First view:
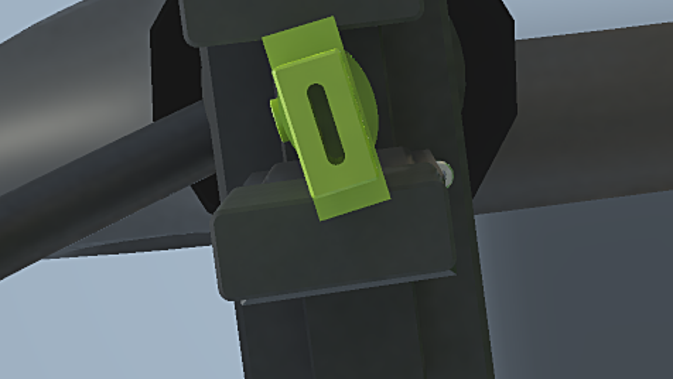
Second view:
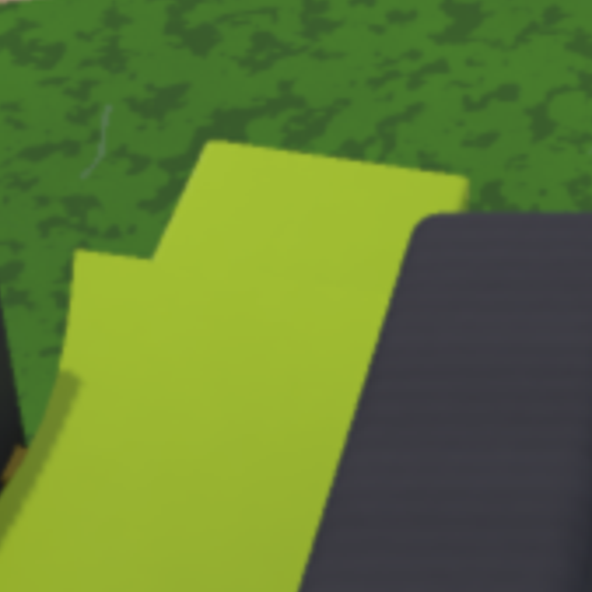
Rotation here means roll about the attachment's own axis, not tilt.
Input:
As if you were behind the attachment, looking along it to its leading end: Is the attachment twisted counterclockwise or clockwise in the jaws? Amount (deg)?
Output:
Clockwise, 10°

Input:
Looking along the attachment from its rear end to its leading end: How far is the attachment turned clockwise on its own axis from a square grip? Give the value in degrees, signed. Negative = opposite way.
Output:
10

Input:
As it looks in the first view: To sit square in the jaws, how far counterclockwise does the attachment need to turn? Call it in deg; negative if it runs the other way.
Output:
-10
